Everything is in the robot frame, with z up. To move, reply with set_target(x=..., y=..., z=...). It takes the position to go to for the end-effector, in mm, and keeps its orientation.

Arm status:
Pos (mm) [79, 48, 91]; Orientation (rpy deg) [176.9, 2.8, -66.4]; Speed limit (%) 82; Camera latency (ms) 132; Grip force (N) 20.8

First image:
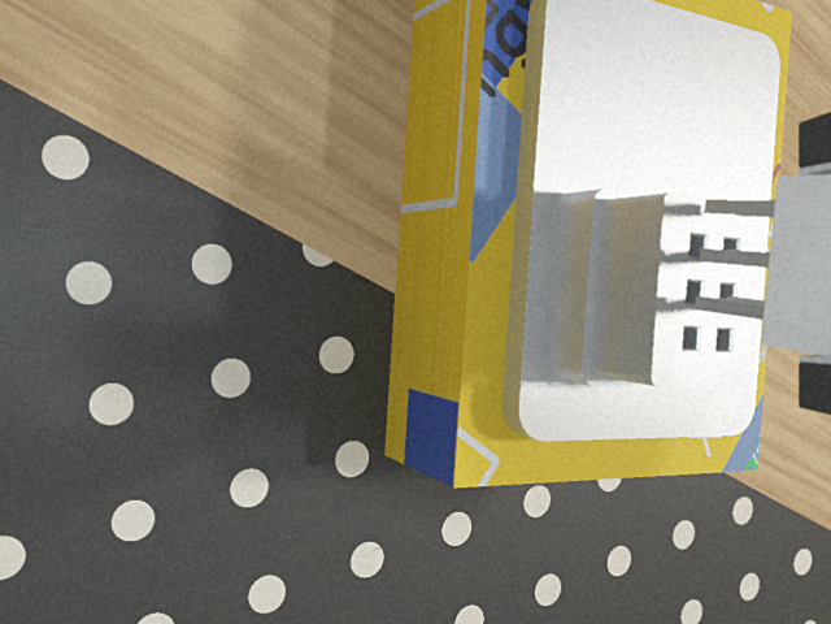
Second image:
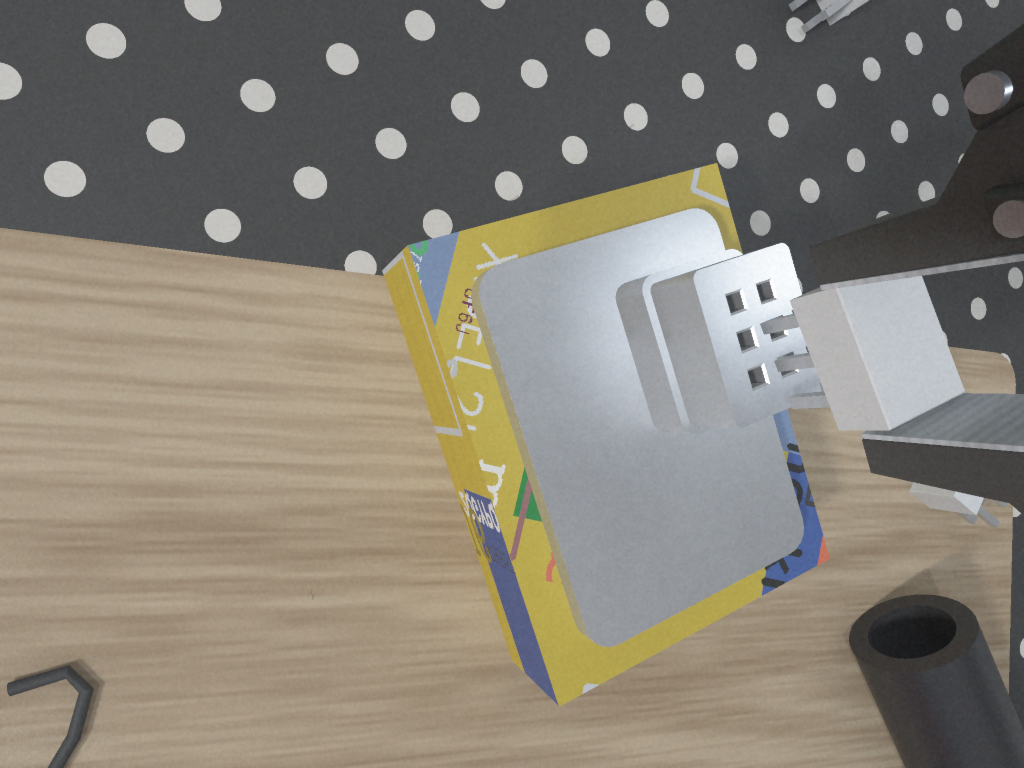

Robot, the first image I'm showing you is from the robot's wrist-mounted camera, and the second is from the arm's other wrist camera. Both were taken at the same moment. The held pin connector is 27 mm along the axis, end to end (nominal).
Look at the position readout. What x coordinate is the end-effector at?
79 mm

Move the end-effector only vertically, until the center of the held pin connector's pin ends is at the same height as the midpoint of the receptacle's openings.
set_target(x=79, y=48, z=87)

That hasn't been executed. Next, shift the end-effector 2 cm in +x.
set_target(x=99, y=48, z=91)
